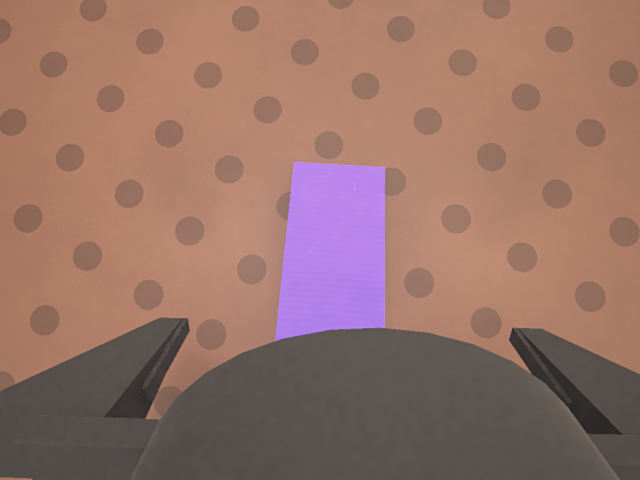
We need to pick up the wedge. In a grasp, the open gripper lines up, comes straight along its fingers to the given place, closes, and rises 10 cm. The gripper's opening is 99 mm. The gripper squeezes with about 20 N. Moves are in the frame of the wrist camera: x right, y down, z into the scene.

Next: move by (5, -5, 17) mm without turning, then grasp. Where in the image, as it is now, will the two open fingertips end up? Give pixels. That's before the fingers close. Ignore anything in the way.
(219, 298) and (498, 306)

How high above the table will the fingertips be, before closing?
9 mm

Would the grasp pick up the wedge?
Yes.

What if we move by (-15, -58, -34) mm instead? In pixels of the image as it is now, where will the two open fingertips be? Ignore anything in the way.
(64, 94) and (522, 103)

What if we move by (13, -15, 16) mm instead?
(241, 272) and (523, 279)

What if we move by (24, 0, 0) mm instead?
(267, 323) and (589, 333)
